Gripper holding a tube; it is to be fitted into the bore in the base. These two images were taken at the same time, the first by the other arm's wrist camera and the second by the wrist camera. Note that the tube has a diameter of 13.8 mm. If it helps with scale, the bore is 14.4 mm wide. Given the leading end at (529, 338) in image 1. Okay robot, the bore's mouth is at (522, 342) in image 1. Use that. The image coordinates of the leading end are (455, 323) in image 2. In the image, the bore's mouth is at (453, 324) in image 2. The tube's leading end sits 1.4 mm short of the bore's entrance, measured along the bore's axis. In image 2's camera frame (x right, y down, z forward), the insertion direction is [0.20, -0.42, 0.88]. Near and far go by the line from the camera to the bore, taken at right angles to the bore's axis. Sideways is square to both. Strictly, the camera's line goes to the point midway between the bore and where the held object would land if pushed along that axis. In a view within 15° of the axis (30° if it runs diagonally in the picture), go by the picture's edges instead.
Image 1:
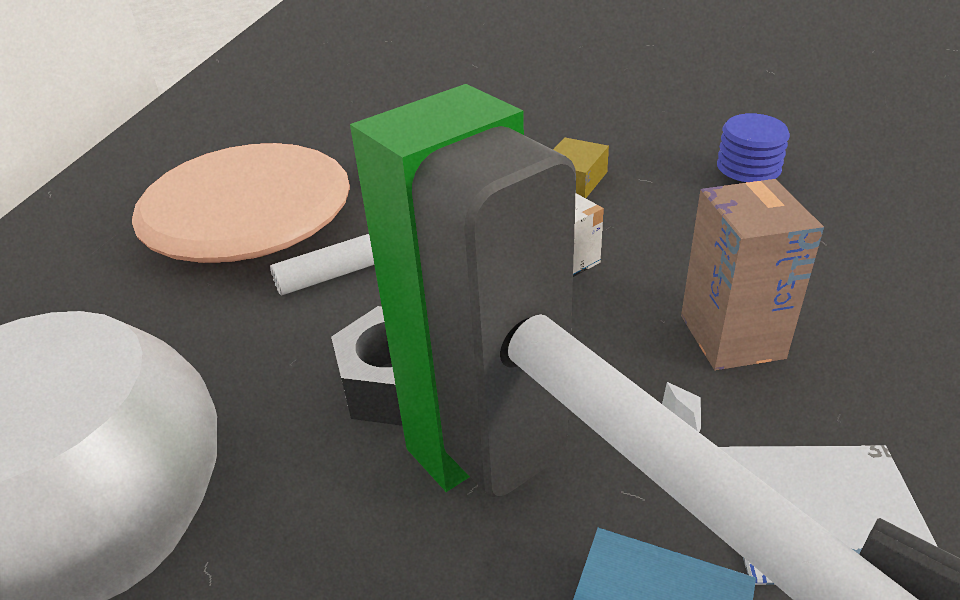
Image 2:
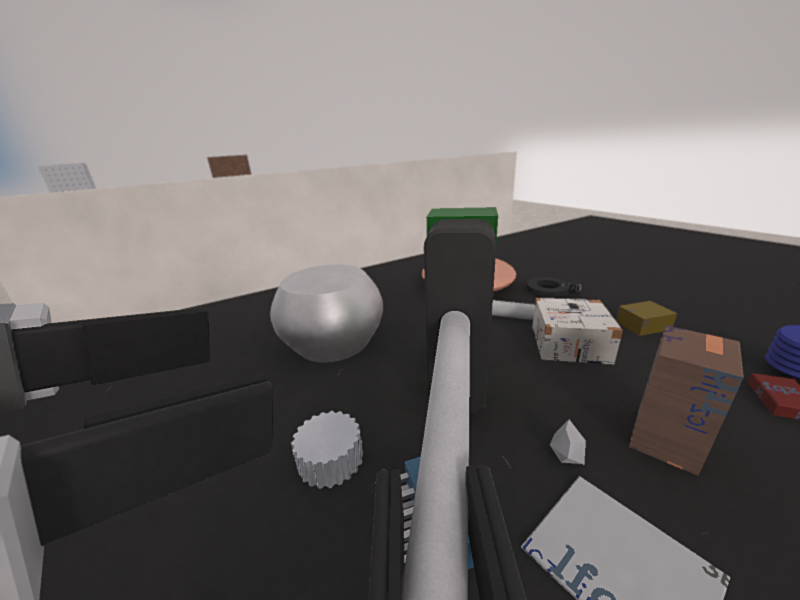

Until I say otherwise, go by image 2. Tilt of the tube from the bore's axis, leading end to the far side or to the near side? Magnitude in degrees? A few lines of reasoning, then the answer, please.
If it were straight, the tube would be seen about 29° from end-on
It's seen about 32° from end-on
Its back end leans 32 - 29 = 3° to the far side, so its leading end points to the near side
So: Near side, 3°

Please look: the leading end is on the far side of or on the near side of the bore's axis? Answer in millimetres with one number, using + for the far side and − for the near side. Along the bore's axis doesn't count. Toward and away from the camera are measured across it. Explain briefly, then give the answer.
Image 2: leading end at (455, 323), bore at (453, 324)
Image 1: leading end at (529, 338), bore at (522, 342)
Let g be the gap along the axis, d the offset away from image 2's camera, and s the offset to the right in image 2
s ≈ 0.9 mm
In image 2 it looks -0.9 mm out along the axis: 0.49 g + 0.87 d = -0.9
In image 1 it looks 0.7 mm out along the axis: 0.82 g + 0.43 d + 0.38 s = 0.7
Solving: g = 1.4 mm, d = -1.8 mm
So: -1.8

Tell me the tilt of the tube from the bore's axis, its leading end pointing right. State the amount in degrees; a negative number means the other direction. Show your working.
Leading end at (455, 323)
50 mm back along its center line: (449, 399)
If it were straight, that would be at (446, 392)
The difference has a component of 3.5 px right
At about 2.89 px/mm, that's 3.5 / 2.89 = 1.2 mm
Its back end leans asin(1.2 / 50) = 1° that way, so its leading end points left
So: -1
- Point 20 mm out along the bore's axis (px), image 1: (578, 386)
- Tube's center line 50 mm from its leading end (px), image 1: (692, 469)
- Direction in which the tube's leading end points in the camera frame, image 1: [-0.63, -0.50, 0.59]
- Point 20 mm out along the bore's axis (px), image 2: (450, 347)
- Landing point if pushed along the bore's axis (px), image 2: (455, 321)
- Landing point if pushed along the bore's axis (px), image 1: (525, 335)
